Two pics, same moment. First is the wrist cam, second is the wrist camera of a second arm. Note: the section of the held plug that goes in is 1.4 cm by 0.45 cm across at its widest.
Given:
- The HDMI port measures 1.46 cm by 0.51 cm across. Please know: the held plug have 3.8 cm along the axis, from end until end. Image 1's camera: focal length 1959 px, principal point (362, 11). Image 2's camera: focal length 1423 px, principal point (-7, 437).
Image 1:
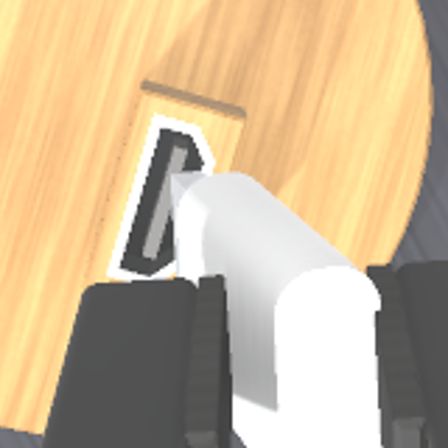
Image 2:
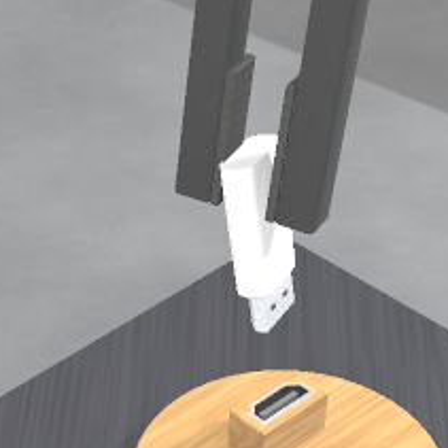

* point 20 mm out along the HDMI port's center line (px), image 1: (163, 238)
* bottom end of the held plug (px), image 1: (199, 249)
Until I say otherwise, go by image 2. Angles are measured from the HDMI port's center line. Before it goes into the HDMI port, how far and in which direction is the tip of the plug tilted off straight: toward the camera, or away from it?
10.4° toward the camera
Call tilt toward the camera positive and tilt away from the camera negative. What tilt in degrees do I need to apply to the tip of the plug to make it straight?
-10.4°
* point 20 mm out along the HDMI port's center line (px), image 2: (283, 333)
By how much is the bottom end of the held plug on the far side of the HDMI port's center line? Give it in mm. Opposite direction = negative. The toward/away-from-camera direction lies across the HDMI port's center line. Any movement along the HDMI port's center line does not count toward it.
1.8
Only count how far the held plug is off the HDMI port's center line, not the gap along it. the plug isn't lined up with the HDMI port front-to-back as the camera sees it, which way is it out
back, away from the camera
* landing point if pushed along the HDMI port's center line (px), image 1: (197, 208)
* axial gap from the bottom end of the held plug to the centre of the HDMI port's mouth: 23.0 mm
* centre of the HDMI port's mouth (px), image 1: (164, 204)
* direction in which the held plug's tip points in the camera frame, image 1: [-0.31, -0.14, 0.94]
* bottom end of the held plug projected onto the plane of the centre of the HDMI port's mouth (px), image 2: (267, 394)
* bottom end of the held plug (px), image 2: (271, 316)
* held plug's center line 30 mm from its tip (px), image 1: (297, 355)
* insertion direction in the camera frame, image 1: [-0.09, -0.05, 0.99]
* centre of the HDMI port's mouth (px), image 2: (278, 400)
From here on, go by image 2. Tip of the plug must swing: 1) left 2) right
1
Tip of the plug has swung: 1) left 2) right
2
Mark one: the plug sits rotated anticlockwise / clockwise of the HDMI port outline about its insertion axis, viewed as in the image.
anticlockwise
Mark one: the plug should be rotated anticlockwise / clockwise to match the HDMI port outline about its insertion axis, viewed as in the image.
clockwise
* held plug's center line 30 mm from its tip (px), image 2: (255, 189)
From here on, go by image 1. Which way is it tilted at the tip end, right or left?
left
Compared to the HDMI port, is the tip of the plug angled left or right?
Left.
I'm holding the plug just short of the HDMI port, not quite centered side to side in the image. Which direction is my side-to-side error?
Rightward.
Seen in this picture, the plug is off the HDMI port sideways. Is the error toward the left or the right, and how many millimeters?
Toward the right, 3.2 mm
